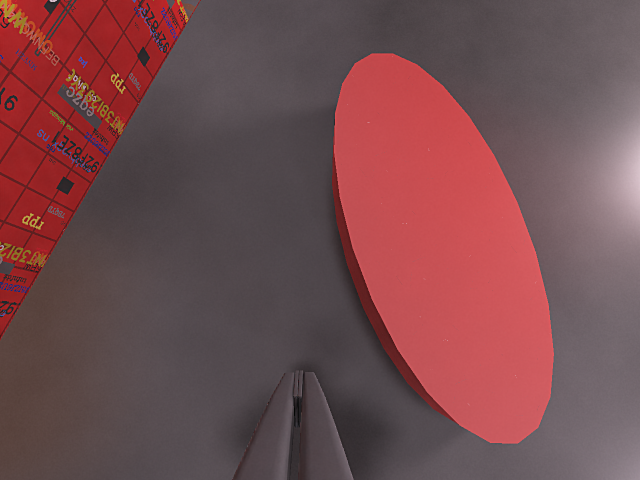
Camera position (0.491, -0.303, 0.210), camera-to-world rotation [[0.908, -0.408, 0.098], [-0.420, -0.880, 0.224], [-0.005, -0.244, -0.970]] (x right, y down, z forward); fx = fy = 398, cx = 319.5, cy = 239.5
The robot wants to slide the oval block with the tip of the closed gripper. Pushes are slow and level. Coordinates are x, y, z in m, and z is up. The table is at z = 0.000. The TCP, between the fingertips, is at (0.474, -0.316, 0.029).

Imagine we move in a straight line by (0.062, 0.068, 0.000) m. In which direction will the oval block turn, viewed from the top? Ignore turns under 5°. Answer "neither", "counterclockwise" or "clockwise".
clockwise

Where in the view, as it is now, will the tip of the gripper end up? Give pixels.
(359, 192)

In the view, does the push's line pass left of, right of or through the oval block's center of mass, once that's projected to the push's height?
Left of it
